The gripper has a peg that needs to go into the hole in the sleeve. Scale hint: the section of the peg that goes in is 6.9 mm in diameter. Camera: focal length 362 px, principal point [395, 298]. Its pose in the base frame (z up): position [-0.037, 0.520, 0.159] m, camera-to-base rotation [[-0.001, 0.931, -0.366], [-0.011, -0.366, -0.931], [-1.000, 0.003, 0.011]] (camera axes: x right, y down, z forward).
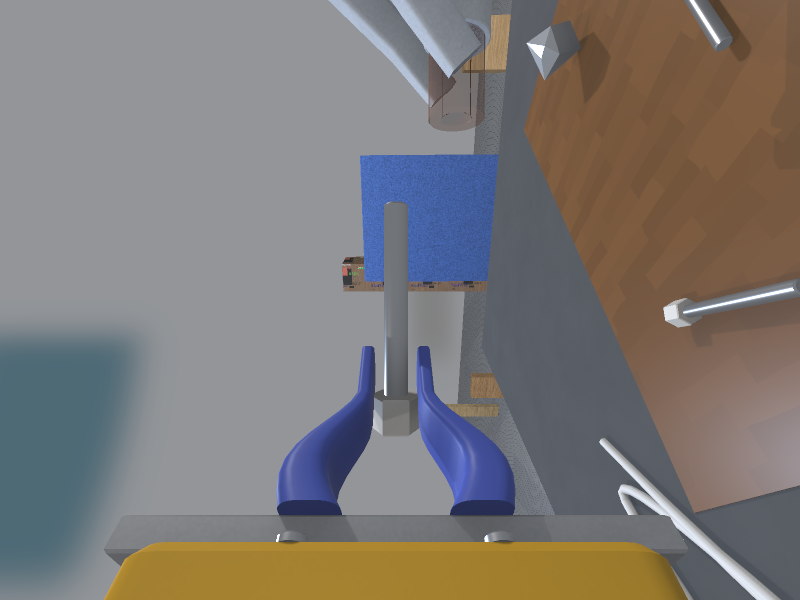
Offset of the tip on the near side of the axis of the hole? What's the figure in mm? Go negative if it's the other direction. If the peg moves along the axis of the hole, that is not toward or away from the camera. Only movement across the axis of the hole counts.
-1.1
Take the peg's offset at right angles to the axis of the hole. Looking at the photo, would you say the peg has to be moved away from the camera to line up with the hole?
No
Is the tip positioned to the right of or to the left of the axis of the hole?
left
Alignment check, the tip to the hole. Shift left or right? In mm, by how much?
16.9 mm right
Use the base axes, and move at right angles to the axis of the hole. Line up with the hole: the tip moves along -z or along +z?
-z
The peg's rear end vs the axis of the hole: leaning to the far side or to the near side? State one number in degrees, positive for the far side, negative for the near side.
-0.8
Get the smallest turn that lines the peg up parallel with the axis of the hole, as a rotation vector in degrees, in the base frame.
[0, 0, -1]
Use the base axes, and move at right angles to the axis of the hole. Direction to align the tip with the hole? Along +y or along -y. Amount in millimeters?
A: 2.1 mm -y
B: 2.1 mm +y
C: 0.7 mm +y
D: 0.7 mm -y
B
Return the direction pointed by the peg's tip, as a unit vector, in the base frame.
[-0.92, 0.39, 0.00]
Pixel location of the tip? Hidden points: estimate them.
[396, 203]
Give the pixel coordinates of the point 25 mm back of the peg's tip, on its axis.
[395, 290]
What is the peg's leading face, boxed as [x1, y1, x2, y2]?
[386, 201, 405, 205]
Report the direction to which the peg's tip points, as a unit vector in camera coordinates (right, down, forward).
[0.00, -1.00, -0.02]
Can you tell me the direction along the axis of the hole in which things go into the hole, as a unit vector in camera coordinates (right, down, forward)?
[0.00, -1.00, -0.04]
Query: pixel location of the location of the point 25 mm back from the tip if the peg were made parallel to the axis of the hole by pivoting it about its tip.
[396, 290]
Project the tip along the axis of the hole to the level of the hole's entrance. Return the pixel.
[396, 123]
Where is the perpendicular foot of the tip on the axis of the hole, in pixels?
[455, 201]
